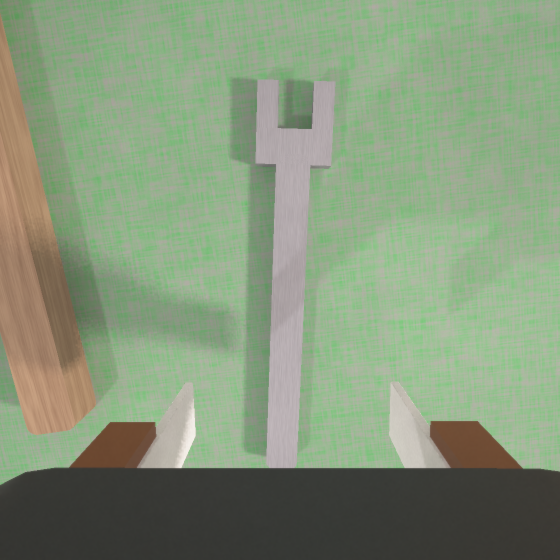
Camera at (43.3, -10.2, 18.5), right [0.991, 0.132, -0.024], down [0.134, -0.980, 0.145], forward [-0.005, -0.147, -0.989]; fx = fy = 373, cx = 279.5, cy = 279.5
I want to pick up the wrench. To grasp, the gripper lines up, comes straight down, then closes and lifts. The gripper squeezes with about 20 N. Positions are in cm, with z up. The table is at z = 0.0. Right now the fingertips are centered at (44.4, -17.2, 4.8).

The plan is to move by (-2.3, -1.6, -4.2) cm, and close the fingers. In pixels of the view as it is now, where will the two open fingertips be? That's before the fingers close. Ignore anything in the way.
(168, 391) and (317, 390)

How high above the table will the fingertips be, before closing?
0.6 cm

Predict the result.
It's held firmly, and lifts cleanly.

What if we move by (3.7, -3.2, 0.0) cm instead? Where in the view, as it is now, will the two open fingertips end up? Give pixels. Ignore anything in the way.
(277, 494) and (466, 494)
